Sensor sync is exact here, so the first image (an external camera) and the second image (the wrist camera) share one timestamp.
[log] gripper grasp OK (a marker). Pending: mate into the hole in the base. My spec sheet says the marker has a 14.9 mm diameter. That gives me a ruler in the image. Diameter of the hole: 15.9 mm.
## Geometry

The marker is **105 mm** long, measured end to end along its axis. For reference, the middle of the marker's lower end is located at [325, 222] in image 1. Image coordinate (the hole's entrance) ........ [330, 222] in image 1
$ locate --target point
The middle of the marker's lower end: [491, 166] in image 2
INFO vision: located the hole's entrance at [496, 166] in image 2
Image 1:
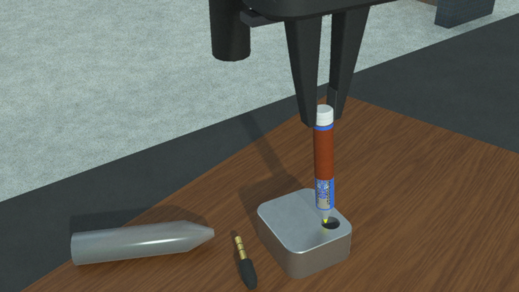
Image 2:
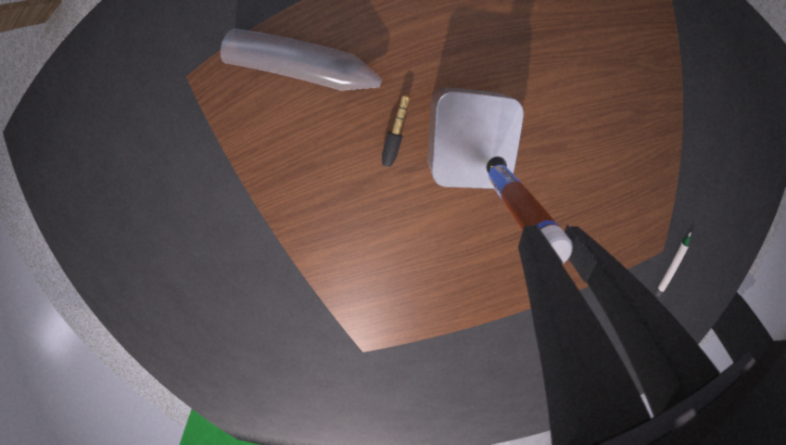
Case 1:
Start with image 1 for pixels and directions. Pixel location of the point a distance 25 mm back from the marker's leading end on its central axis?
[324, 198]
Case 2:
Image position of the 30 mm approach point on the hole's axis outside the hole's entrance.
[332, 194]
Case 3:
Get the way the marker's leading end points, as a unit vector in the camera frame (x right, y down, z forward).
[0.09, 0.84, 0.53]
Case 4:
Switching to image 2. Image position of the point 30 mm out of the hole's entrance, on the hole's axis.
[512, 184]
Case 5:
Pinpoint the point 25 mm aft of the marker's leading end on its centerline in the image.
[502, 179]
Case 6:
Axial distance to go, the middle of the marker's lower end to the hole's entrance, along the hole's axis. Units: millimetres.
2.3 mm
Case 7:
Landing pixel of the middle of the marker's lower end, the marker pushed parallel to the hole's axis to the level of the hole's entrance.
[490, 165]
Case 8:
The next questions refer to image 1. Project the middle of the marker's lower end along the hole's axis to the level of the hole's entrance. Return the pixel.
[325, 224]
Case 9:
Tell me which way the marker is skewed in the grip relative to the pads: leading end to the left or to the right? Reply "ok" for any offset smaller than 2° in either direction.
right
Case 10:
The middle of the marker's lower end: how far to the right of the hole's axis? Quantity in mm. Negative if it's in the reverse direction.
-4.0
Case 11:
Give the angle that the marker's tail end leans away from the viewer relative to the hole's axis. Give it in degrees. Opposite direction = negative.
0
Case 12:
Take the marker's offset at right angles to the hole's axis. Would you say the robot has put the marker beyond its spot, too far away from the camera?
No
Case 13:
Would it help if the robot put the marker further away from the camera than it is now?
Yes
